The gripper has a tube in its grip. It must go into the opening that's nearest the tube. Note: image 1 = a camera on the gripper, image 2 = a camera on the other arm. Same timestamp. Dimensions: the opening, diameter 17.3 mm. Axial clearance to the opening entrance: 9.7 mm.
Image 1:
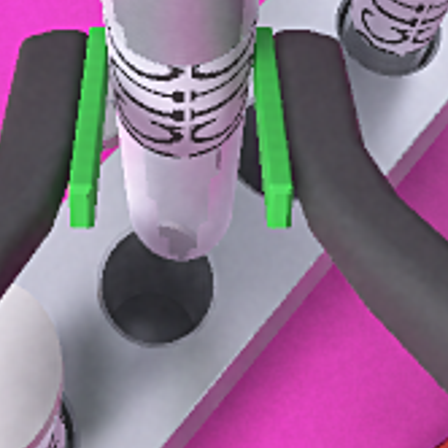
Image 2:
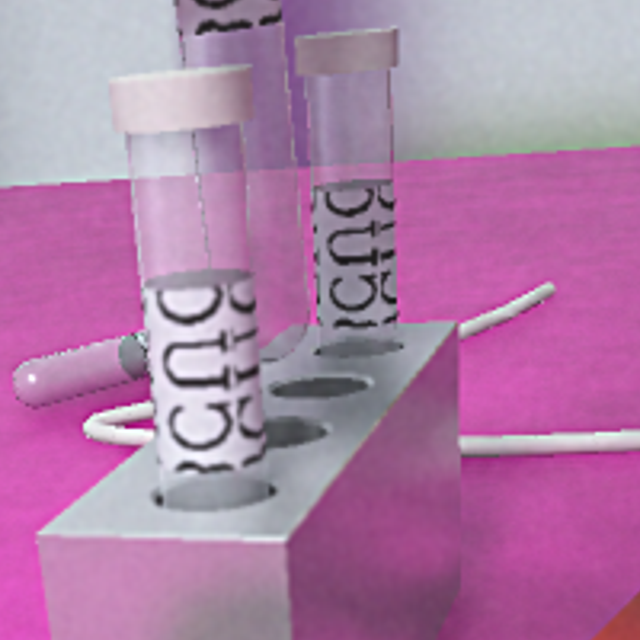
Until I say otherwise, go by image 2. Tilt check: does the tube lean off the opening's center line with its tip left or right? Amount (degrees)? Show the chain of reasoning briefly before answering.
Tip at (267, 360)
30 mm back along its center line: (245, 163)
If it were straight, that would be at (253, 161)
The difference has a component of 8.5 px left
At about 6.65 px/mm, that's 8.5 / 6.65 = 1.3 mm
Its top leans asin(1.3 / 30) = 2° that way, so its tip points right
Answer: right, 2°
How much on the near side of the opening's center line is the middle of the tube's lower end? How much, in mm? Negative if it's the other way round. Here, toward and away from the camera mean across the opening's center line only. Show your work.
Image 2: tip at (267, 360), opening at (272, 432)
Image 1: tip at (180, 219), opening at (157, 281)
Let g be the gap along the axis, d the offset away from image 2's camera, and s the offset to the right in image 2
s ≈ -0.1 mm
In image 2 it looks 11.3 mm out along the axis: 0.97 g + 0.26 d = 11.3
In image 1 it looks 9.0 mm out along the axis: 0.24 g + 0.92 d - 0.32 s = 9.0
Solving: g = 9.7 mm, d = 7.2 mm
Answer: -7.2
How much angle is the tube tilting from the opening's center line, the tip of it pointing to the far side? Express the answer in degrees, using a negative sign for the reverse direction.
+1
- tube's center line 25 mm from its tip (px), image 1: (180, 162)
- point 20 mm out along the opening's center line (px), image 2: (264, 303)
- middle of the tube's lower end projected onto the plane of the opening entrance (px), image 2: (271, 420)
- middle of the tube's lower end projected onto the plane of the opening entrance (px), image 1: (177, 238)
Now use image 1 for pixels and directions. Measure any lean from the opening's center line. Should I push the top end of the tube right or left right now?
Right
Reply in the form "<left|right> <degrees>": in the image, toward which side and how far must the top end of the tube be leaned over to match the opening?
right 3
